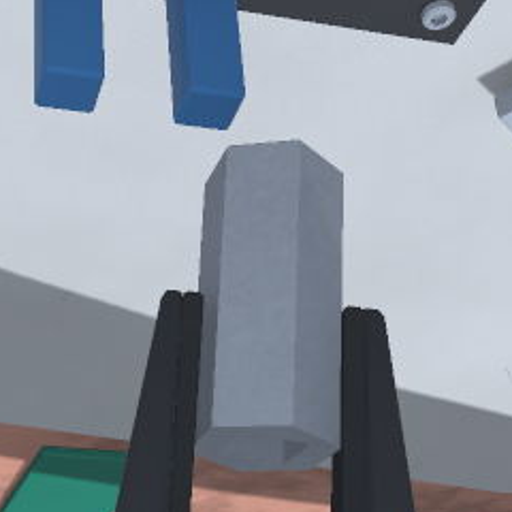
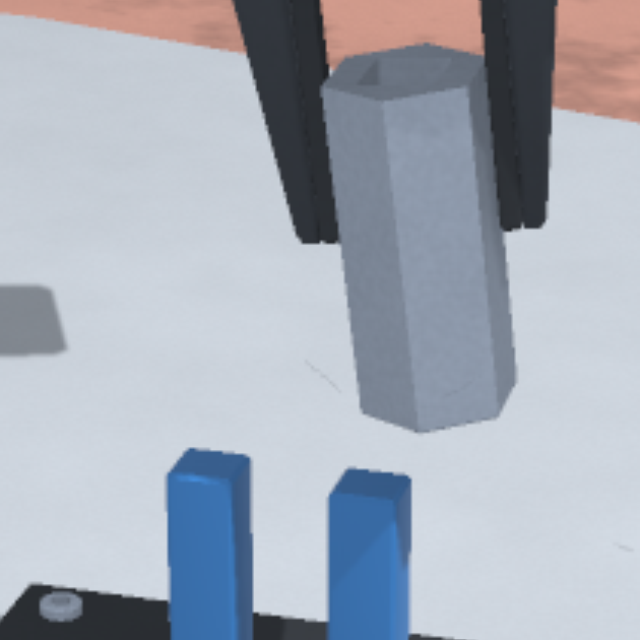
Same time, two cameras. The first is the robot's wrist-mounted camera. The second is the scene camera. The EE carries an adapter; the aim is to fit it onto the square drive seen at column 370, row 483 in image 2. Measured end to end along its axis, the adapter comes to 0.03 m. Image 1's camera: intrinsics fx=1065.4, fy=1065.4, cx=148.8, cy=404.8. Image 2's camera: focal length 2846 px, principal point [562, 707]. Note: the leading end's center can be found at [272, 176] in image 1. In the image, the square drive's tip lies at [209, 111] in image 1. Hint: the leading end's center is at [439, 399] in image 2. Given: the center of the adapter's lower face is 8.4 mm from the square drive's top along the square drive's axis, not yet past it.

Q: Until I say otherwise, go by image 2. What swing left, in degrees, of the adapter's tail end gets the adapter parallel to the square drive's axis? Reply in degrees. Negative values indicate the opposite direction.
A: -7
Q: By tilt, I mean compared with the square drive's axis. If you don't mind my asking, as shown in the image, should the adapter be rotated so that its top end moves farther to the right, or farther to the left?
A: Its top end should move 7° farther to the right.
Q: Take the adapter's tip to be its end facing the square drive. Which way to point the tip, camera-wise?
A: Toward the camera.
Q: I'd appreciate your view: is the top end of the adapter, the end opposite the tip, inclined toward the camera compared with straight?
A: Yes
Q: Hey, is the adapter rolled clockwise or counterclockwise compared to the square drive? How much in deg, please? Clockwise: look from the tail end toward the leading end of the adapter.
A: clockwise, 1 degree
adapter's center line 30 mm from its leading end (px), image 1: [262, 448]
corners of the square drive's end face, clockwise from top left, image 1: [192, 91], [241, 98], [225, 130], [177, 124]
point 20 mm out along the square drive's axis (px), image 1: [222, 274]
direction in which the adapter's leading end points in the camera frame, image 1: [0.07, -0.93, 0.36]
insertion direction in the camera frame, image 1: [-0.05, -0.92, 0.39]
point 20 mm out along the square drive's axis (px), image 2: [372, 273]
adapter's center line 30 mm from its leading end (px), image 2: [405, 72]
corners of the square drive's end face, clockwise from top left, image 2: [349, 467], [407, 474], [392, 499], [333, 492]
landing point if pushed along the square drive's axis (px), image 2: [437, 485]
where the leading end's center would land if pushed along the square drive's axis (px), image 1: [265, 111]
